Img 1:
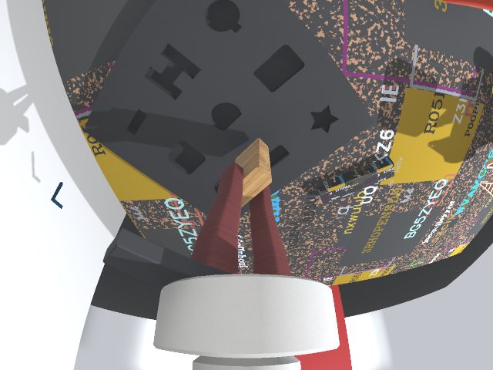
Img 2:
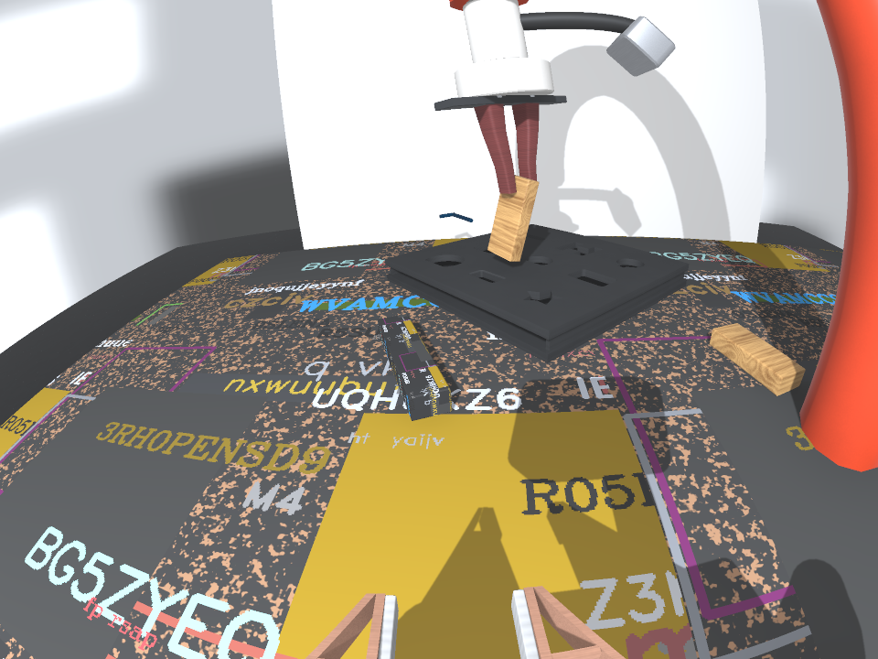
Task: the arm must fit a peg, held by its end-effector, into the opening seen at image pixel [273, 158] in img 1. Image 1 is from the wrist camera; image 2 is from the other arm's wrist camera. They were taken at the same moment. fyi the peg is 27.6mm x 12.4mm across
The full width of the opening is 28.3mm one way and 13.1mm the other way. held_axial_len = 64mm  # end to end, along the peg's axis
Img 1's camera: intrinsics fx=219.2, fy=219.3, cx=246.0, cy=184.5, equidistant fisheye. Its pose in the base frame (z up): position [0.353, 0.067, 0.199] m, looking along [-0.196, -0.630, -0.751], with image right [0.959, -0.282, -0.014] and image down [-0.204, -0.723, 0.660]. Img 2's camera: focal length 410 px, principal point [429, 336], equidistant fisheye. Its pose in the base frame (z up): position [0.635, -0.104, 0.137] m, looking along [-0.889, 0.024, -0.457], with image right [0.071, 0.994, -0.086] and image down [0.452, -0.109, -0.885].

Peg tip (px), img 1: [251, 153]
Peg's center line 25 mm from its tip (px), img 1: [250, 164]
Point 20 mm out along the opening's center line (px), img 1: [275, 171]
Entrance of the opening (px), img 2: [486, 275]
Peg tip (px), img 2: [503, 255]
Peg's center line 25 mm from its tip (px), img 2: [510, 225]
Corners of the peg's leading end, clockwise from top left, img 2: [486, 249], [497, 249], [520, 261], [509, 261]
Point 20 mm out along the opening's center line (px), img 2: [485, 250]
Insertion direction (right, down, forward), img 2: [0.09, 0.89, 0.46]
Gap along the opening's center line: 11 mm
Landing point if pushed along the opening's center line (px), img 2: [503, 267]
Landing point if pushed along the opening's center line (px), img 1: [251, 146]
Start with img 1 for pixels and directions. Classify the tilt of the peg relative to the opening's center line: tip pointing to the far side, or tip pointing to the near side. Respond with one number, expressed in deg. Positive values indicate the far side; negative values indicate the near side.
15
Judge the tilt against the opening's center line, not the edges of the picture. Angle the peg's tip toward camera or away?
toward
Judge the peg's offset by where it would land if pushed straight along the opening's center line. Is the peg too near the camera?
Yes
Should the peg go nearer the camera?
No
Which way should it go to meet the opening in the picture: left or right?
Right
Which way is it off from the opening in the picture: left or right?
Left
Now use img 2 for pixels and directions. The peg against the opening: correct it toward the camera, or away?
toward the camera
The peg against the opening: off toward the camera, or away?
away
